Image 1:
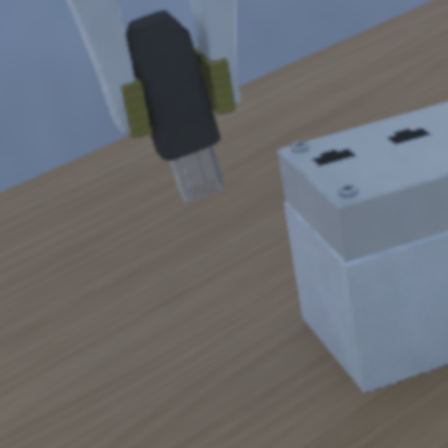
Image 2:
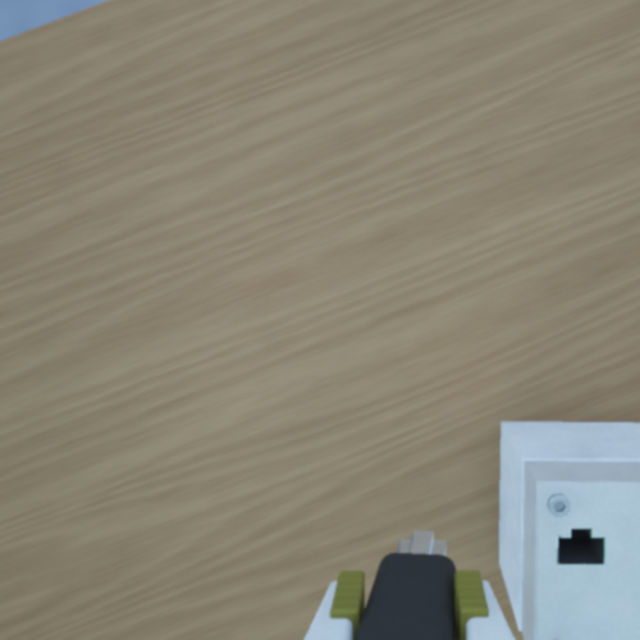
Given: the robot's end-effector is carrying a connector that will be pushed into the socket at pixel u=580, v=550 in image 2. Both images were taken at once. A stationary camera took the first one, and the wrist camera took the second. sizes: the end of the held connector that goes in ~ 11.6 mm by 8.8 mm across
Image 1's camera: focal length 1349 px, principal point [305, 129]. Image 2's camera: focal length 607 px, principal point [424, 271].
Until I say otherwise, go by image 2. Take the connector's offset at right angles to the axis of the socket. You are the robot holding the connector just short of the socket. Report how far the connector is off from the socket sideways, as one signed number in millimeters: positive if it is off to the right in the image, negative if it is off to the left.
-38.1 mm
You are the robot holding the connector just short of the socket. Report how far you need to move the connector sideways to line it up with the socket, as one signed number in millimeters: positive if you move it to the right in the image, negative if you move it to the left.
+38.1 mm
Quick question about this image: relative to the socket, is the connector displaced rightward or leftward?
It's displaced leftward.
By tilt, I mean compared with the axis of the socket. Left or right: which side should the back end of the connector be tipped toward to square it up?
Right
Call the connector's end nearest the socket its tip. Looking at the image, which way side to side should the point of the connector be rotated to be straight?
Left
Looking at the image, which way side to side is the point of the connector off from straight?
Right
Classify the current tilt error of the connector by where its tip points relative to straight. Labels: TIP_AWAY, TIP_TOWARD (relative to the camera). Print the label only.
TIP_AWAY
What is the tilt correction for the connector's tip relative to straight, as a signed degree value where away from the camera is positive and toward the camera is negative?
-2°
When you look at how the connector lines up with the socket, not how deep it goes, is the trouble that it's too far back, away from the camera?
No
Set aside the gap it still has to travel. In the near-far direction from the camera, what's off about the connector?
It's too near the camera.
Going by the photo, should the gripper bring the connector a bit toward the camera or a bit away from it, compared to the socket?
A bit away from the camera, 12.6 mm.
